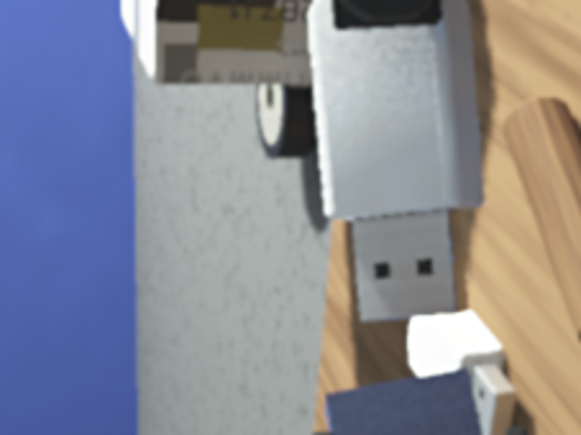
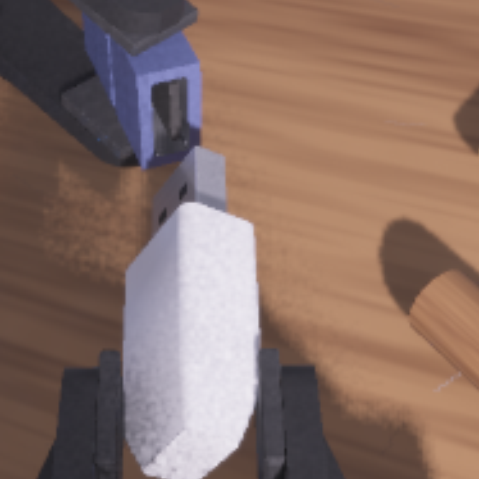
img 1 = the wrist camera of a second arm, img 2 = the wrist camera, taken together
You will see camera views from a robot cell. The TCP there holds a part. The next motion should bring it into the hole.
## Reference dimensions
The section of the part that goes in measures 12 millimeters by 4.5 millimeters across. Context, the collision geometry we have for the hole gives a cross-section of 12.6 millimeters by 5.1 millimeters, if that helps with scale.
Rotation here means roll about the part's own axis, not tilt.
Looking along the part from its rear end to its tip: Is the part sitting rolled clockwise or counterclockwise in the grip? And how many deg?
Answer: clockwise, 29 degrees
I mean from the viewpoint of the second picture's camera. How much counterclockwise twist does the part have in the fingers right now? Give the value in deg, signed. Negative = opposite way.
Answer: -29
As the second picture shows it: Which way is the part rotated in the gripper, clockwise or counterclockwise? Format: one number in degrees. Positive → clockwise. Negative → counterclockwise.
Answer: 29
